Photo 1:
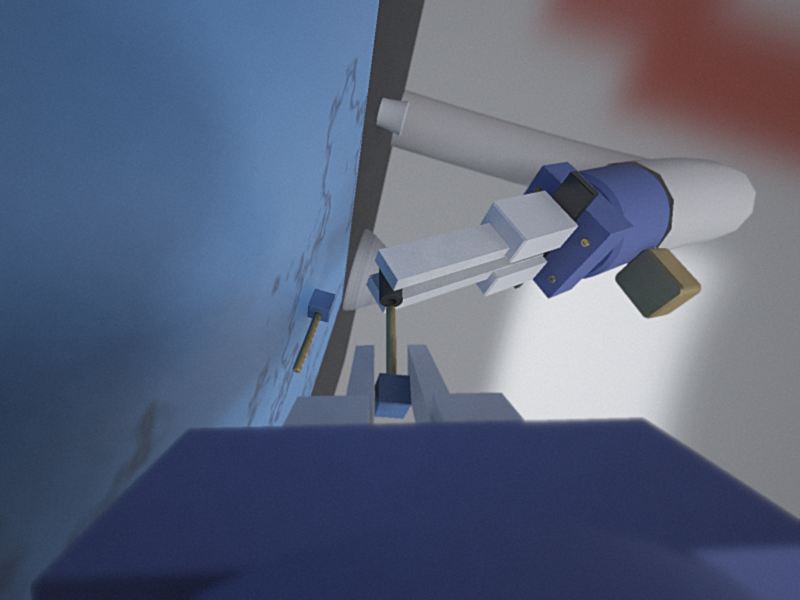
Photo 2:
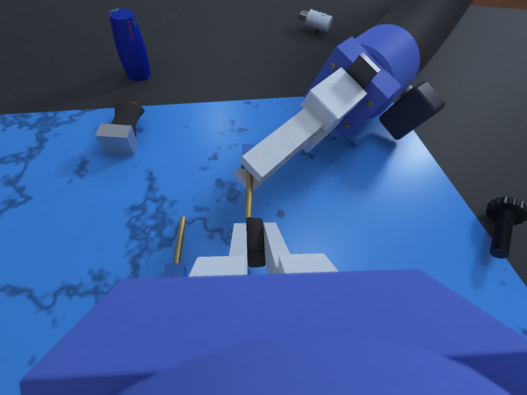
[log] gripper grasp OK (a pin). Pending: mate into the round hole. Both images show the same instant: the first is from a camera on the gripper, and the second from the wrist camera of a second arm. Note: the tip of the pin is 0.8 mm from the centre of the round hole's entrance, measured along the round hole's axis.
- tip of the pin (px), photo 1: [390, 308]
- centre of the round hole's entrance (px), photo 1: [391, 301]
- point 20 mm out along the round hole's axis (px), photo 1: [392, 338]
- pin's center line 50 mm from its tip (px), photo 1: [392, 404]
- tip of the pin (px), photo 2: [248, 218]
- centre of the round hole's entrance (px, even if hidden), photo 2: [254, 219]
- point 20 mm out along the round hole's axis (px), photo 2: [252, 191]
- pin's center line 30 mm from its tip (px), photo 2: [250, 177]
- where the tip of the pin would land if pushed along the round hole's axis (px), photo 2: [248, 219]
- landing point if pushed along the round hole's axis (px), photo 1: [390, 306]

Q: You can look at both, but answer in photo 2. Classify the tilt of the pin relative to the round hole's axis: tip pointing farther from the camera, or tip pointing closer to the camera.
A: closer

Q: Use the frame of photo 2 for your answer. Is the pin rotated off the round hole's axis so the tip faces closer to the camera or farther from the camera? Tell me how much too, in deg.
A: closer, 2°

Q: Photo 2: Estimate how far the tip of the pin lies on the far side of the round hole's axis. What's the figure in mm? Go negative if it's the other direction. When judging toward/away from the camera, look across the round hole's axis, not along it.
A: -1.1
